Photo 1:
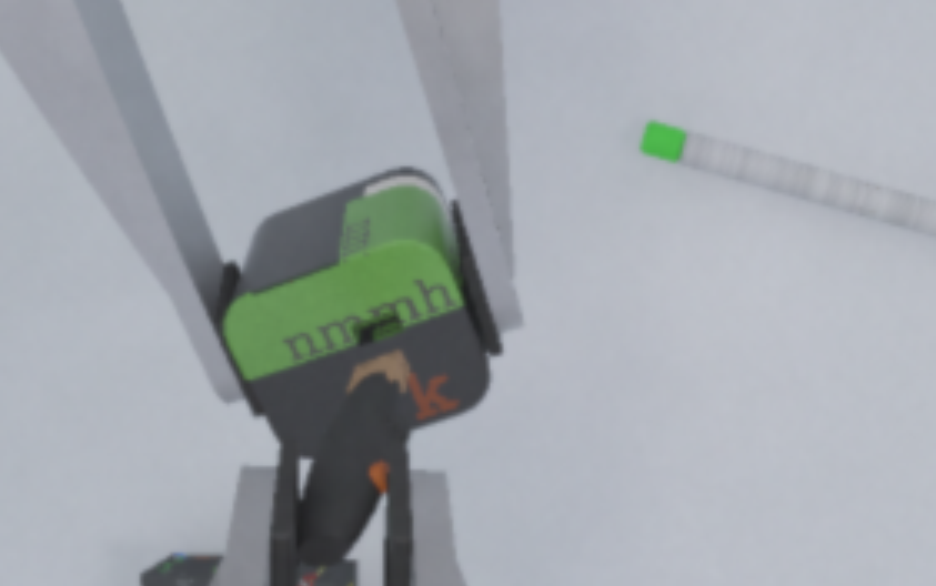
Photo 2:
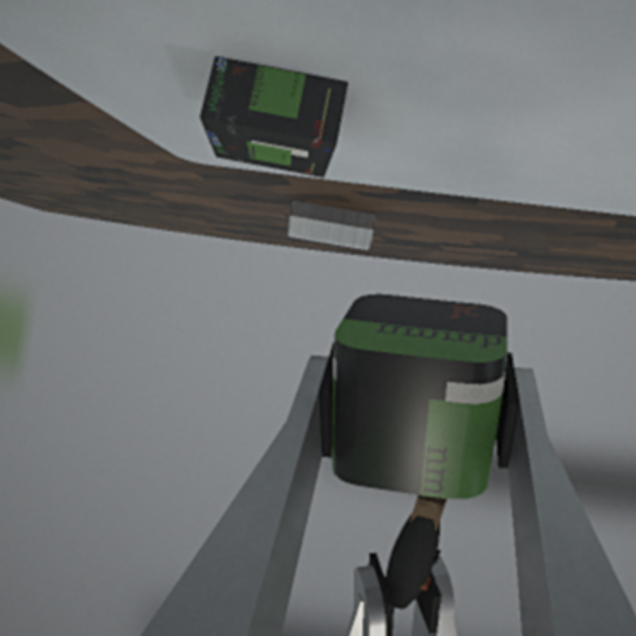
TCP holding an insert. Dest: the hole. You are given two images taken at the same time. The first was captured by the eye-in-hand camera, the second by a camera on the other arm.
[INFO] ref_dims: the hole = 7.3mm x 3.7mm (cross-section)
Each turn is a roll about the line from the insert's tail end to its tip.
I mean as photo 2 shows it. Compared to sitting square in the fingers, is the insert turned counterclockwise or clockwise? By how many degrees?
Clockwise, 30 deg
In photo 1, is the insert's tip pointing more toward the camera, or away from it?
Away
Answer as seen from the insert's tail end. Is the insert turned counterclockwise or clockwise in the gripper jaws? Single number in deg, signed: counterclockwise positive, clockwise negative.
+30
